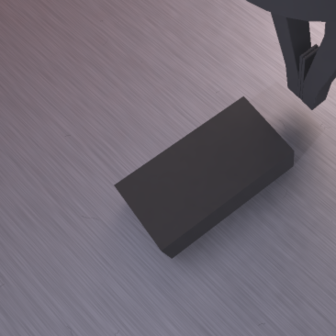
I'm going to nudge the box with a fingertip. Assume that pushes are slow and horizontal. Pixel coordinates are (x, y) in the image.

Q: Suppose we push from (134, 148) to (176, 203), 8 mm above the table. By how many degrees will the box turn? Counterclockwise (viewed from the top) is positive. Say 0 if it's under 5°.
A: 39
